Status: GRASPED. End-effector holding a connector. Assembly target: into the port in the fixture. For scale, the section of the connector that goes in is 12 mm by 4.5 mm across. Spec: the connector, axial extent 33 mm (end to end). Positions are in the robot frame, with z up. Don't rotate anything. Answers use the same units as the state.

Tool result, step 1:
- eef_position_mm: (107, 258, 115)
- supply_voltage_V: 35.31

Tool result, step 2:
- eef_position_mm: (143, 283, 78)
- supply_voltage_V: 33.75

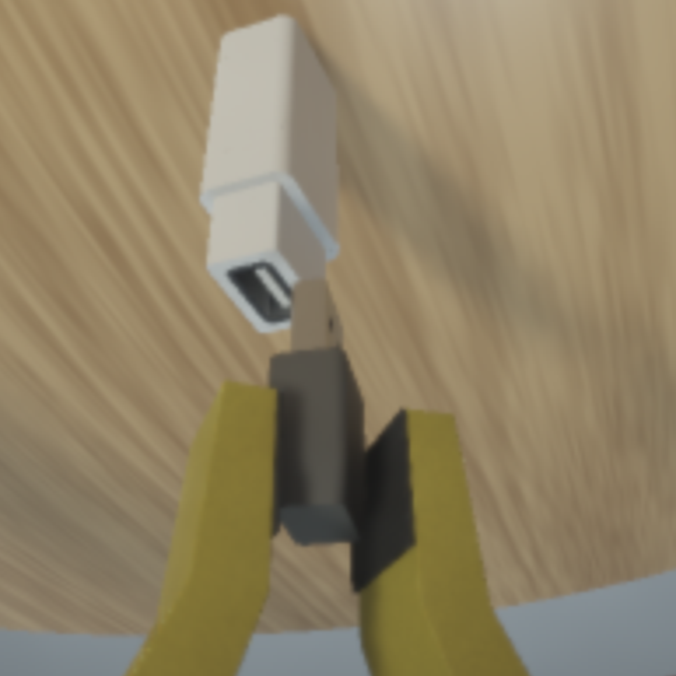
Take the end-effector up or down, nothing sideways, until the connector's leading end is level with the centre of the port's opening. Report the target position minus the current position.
(0, 0, -7)
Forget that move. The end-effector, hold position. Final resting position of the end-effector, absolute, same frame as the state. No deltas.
(143, 283, 78)
